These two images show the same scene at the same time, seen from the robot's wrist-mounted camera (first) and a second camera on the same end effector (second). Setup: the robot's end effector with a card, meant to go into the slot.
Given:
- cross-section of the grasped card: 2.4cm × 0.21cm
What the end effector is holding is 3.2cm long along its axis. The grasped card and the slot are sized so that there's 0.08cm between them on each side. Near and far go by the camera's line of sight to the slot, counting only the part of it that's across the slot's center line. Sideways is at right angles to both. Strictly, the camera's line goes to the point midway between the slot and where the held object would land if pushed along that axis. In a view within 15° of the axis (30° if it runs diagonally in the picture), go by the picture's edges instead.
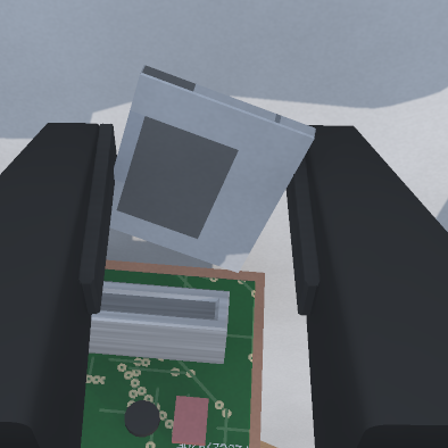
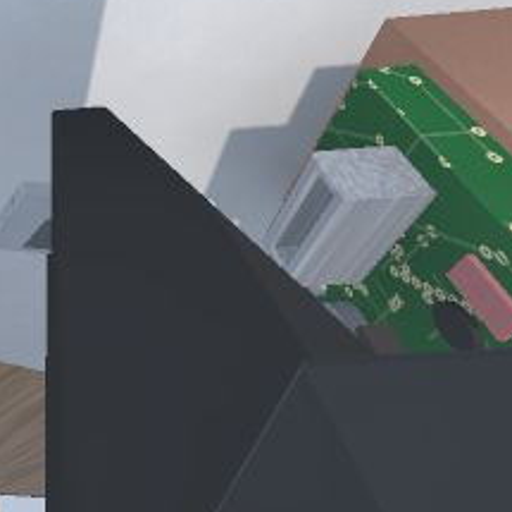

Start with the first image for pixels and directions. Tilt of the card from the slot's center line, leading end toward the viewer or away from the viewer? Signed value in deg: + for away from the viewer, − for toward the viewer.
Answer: 0
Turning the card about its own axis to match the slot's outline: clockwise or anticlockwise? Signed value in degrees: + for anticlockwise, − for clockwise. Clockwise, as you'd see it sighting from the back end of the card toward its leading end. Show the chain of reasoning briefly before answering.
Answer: Across its leading end, its midline runs from [100, 219] to [239, 268]
Matched to the slot, that would run from [97, 227] to [240, 260]
So it's rolled about 8° clockwise
Answer: 8
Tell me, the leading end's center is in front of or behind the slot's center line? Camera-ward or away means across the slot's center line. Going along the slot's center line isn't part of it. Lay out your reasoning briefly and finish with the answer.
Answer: The first image: leading end at [170, 244], slot at [148, 303]
The second image: leading end at [179, 234], slot at [298, 223]
Let g be the gap along the axis, d the offset away from the first image's camera, and s the offset to the right in the first image
s ≈ 4.2 mm
In the first image it looks 9.2 mm out along the axis: 0.52 g + 0.85 d - 0.03 s = 9.2
In the second image it looks 17.8 mm out along the axis: 0.88 g + 0.27 d - 0.4 s = 17.8
Solving: g = 23.1 mm, d = -3.2 mm
Answer: In front
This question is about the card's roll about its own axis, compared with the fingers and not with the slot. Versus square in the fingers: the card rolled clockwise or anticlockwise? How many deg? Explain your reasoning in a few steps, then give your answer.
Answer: Across its leading end, its midline runs from [100, 219] to [239, 268]
Square in the fingers, that would run from [97, 231] to [240, 256]
So it's rolled about 12° clockwise
Answer: 12° clockwise
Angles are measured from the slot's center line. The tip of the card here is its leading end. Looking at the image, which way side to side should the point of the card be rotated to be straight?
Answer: Right
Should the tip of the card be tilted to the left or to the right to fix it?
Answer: The tip should be tilted to the right.
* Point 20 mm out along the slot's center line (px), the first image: [144, 240]
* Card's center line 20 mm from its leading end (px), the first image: [204, 162]
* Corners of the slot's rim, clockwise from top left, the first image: [83, 289], [215, 300], [214, 317], [80, 305]
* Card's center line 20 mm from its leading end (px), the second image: [68, 223]
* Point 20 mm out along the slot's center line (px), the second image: [186, 231]
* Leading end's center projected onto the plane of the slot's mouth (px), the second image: [316, 224]
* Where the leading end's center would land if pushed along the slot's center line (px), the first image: [171, 317]
